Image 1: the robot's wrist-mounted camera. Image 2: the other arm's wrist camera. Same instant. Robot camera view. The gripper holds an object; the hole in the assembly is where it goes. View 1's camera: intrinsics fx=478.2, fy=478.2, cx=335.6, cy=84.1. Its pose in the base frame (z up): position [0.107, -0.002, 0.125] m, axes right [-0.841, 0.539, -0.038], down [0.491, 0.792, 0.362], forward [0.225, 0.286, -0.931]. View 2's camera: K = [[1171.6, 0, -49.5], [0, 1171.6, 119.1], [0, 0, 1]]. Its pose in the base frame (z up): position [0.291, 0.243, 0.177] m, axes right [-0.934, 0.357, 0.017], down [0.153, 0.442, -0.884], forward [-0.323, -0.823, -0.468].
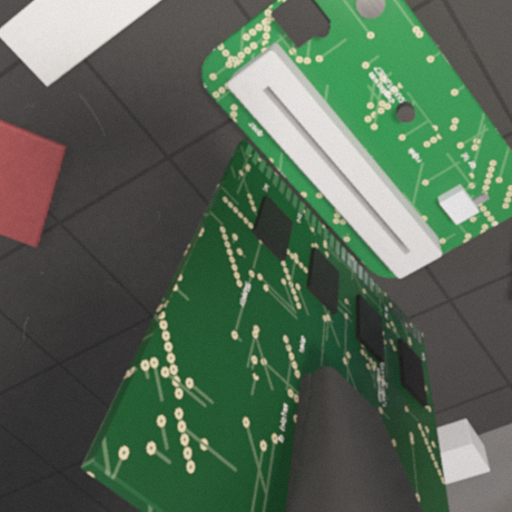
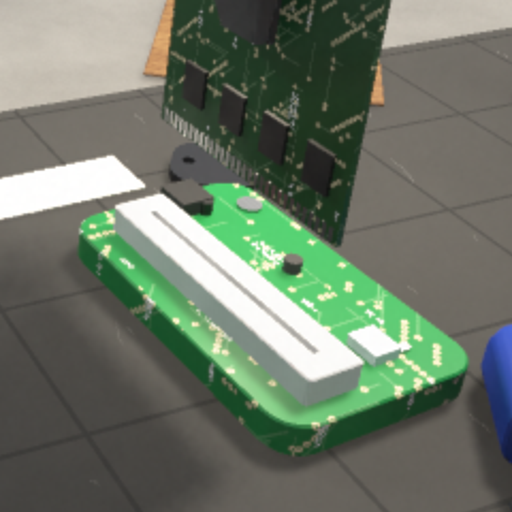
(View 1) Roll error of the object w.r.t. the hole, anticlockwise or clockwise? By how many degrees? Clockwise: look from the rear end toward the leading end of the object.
0°
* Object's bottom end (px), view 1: (337,245)
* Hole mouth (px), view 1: (341,175)
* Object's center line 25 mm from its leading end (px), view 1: (332,348)
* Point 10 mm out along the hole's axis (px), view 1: (340,197)
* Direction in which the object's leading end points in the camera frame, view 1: [0.04, -0.36, 0.93]
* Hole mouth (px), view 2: (227,275)
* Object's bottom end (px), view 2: (242,176)
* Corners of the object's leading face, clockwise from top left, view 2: (163,120), (168,119), (337,243), (331,245)
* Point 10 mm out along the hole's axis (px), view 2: (232,240)
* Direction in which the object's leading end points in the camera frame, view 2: [-0.01, 0.88, 0.47]
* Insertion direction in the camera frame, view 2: [-0.02, 0.88, 0.47]
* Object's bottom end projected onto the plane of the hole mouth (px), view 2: (227,275)
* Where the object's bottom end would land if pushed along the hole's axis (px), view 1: (341,175)
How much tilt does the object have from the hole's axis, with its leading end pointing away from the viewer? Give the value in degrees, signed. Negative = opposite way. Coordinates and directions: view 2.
0
